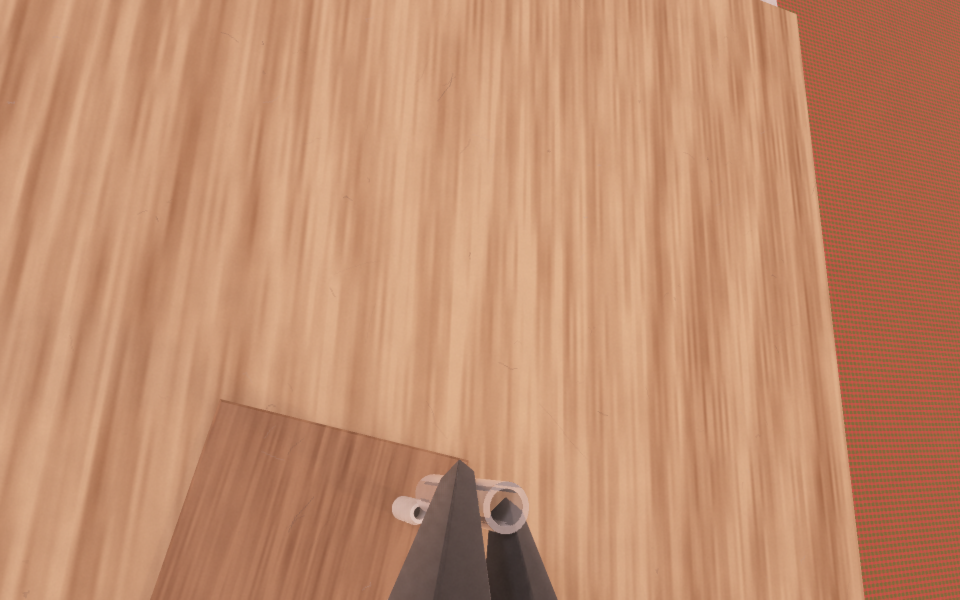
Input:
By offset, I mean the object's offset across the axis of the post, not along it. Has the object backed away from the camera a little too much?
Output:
Yes
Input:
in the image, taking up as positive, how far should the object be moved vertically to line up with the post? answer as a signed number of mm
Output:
-5 mm
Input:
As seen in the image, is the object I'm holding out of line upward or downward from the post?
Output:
upward
